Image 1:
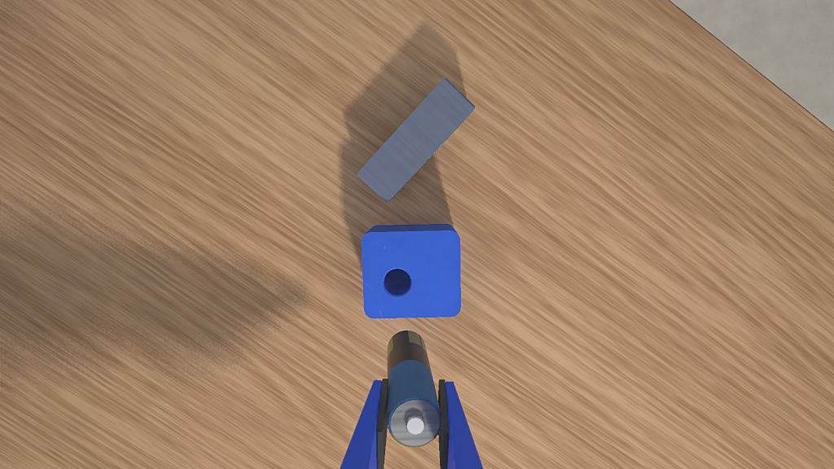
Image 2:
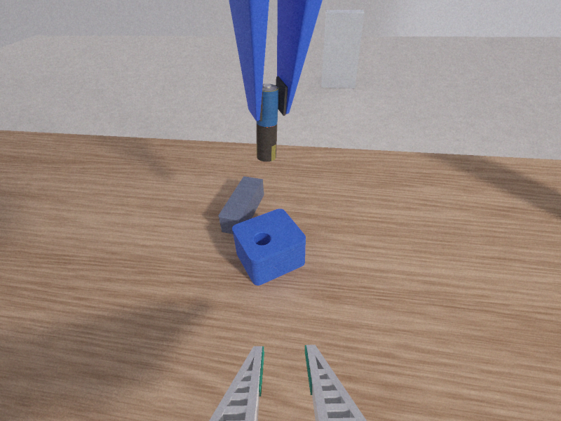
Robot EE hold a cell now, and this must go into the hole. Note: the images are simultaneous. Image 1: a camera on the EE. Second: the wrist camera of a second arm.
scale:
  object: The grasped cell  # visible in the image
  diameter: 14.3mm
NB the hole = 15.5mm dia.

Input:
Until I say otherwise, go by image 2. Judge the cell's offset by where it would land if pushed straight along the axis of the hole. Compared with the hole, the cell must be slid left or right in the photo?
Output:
Left
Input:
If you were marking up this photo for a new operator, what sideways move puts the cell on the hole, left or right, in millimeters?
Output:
Left, 8.7 mm
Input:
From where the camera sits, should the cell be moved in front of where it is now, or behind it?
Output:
behind
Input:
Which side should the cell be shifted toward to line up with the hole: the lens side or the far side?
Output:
the far side
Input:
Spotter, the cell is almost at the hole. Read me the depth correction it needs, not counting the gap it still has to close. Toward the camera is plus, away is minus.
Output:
-1.3 mm
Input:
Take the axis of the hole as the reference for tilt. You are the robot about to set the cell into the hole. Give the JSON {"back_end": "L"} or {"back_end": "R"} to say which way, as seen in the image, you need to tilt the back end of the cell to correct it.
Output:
{"back_end": "L"}
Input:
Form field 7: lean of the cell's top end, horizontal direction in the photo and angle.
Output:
Right, 4.1°
